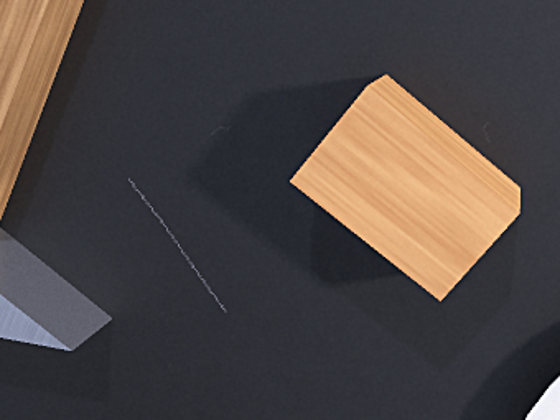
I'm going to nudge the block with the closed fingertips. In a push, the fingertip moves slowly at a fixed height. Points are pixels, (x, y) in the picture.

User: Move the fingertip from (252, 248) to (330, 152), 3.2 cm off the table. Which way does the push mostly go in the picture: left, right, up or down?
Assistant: up

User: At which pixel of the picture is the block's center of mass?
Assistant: (412, 184)

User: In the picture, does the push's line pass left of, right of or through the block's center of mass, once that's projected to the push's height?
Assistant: Left of it

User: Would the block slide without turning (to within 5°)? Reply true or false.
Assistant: false
